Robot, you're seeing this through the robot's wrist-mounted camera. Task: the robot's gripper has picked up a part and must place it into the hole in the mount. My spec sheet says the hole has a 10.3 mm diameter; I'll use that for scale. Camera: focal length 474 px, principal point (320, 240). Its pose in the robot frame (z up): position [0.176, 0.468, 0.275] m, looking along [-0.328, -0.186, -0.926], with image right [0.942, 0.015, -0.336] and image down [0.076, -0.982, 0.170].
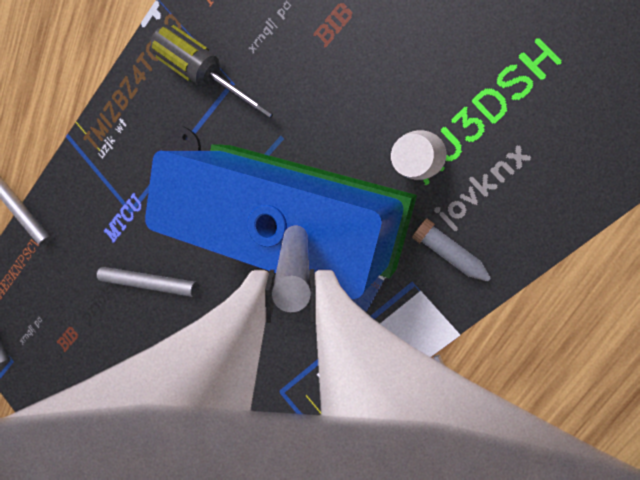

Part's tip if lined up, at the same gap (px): (261, 227)
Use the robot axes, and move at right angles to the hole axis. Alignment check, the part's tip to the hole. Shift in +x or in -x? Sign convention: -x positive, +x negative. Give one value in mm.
15.7
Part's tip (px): (295, 237)
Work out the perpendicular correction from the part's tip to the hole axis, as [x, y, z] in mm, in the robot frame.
[-15.7, 3.0, 0.0]
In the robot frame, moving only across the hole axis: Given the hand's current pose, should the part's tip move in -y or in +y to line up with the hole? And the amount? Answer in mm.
+y, 3.0 mm
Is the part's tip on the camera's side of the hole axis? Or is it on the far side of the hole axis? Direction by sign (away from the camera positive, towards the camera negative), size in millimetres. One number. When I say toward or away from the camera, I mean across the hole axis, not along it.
-13.4
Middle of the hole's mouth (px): (265, 226)
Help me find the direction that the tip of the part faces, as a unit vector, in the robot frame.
[-0.37, 0.02, -0.93]
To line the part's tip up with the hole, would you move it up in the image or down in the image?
Up
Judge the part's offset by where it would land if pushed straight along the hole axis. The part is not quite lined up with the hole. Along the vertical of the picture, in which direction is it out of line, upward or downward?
Downward
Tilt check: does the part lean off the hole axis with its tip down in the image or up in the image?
Up
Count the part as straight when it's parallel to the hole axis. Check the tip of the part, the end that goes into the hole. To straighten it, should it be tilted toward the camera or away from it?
Toward the camera
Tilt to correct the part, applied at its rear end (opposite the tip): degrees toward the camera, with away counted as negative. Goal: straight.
-19.8°
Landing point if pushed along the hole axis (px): (299, 235)
